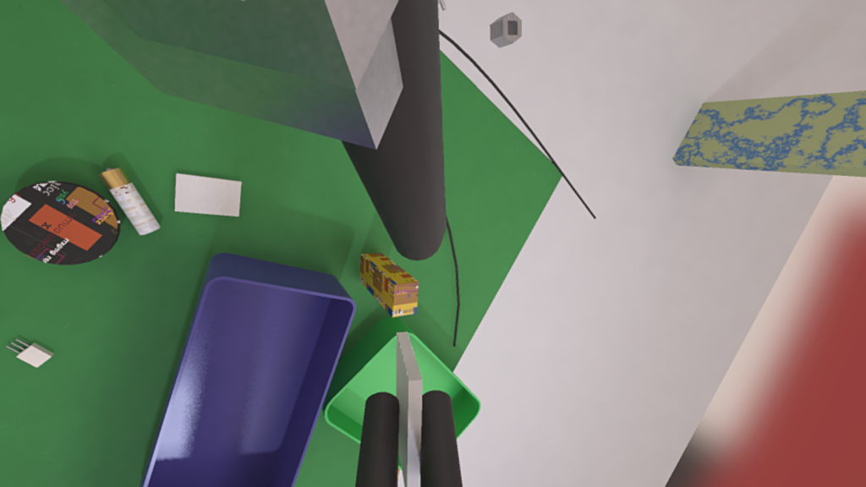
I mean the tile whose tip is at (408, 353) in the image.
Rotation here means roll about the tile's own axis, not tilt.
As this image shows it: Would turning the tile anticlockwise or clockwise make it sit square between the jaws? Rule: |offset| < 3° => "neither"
Clockwise
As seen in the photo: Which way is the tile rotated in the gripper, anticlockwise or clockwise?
Anticlockwise
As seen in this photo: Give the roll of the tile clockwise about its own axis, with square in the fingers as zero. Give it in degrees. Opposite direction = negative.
-9
